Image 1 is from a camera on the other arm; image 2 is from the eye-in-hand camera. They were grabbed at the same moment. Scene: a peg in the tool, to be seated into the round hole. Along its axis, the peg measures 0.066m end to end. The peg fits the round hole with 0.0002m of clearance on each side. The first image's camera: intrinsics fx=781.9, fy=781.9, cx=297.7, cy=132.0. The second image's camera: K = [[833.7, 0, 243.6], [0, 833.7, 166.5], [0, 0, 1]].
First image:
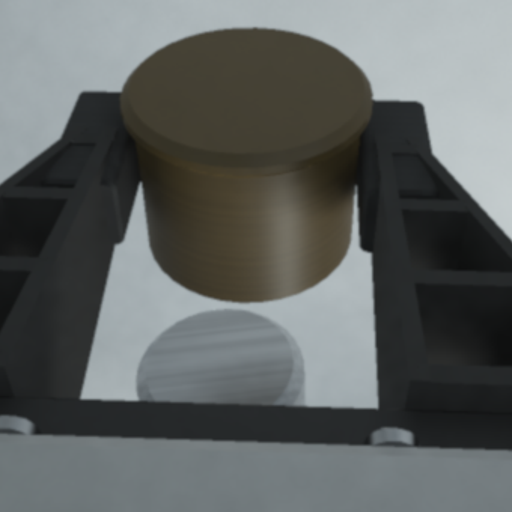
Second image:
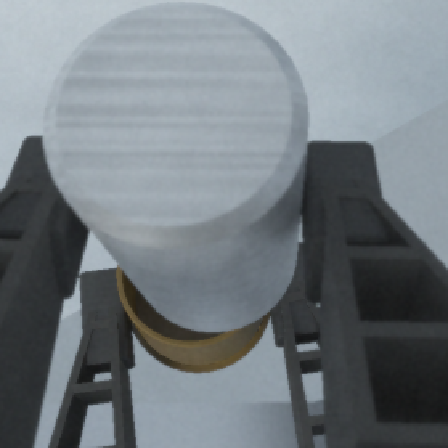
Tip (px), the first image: (220, 363)
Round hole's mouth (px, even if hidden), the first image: (250, 228)
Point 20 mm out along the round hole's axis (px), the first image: (252, 309)
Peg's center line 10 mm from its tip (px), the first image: (223, 398)
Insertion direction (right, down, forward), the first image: [0.02, -0.81, -0.58]
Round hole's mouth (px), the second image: (192, 270)
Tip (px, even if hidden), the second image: (214, 251)
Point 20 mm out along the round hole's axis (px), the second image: (185, 244)
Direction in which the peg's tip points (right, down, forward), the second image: [0.04, 0.33, 0.94]
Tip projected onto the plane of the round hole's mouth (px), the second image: (220, 288)
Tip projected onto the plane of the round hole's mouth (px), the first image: (212, 248)
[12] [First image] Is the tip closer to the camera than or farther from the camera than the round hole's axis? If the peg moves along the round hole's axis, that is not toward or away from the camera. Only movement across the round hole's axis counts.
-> Closer
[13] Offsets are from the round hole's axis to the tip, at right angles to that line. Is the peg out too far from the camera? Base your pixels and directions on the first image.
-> No
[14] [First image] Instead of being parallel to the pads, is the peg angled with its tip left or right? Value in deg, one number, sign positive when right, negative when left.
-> -2
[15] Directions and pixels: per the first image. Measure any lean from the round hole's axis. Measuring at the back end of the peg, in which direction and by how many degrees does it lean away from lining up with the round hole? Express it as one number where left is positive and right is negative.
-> -2°
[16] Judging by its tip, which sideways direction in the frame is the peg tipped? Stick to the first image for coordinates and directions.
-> Left
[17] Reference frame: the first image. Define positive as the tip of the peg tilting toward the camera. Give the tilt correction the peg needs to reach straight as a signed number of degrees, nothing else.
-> 3
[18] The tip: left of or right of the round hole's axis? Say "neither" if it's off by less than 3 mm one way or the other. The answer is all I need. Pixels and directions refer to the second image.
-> Right
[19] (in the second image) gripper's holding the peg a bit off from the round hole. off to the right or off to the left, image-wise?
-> to the right
